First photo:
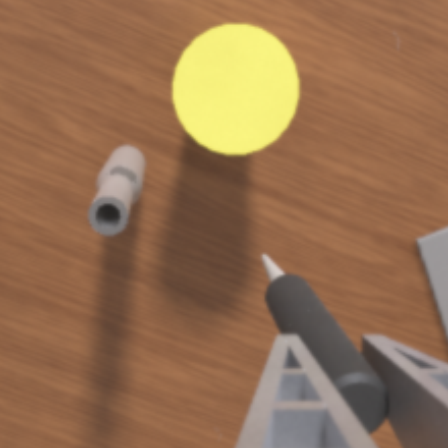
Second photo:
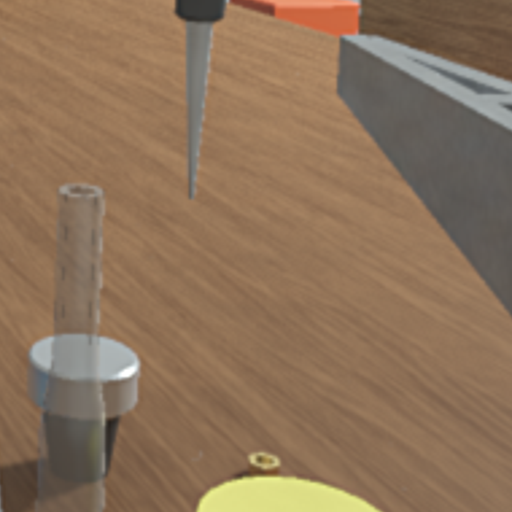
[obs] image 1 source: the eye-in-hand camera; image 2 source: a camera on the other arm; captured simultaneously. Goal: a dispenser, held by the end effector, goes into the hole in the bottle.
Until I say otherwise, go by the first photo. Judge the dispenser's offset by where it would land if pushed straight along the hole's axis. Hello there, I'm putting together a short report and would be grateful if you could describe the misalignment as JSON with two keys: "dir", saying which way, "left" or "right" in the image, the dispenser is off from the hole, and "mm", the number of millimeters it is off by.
{"dir": "right", "mm": 42}
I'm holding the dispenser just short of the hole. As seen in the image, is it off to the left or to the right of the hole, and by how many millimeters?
To the right, 42 mm
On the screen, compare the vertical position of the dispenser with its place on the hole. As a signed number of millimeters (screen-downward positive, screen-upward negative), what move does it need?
-10 mm
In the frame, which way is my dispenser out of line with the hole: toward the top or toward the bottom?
bottom
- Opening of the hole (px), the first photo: [108, 215]
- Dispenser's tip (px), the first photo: [263, 256]
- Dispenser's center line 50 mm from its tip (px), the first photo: [297, 310]
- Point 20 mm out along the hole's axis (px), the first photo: [103, 229]
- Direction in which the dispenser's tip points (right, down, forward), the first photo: [-0.06, -0.26, 0.96]
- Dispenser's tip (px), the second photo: [191, 198]
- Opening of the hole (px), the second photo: [81, 190]
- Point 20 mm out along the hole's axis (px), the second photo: [83, 109]
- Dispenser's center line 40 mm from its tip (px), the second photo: [199, 10]
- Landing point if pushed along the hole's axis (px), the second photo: [188, 246]
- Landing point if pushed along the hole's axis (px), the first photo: [258, 248]
